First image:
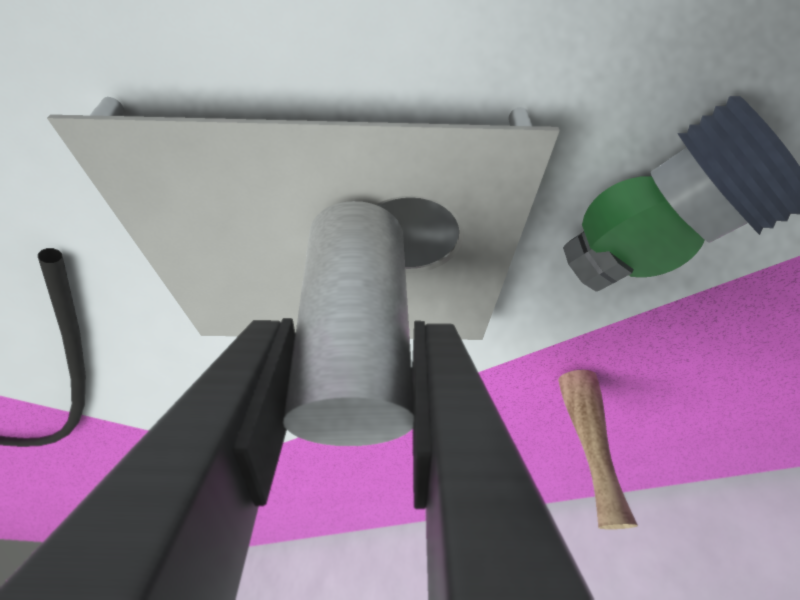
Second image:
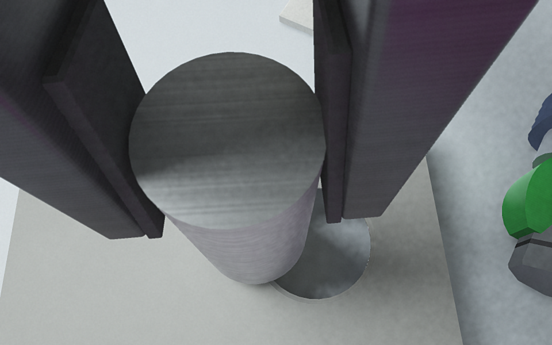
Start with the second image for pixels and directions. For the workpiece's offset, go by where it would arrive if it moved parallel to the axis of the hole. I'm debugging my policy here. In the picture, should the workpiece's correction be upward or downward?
Downward

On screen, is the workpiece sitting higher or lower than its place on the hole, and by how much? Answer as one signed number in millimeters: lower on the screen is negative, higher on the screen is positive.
+1.9 mm

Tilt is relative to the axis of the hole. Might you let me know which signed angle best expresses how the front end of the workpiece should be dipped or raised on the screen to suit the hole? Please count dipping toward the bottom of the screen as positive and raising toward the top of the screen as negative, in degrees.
-2°

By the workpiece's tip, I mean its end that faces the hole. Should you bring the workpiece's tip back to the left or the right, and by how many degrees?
The right, 2°

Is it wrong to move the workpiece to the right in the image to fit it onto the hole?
No
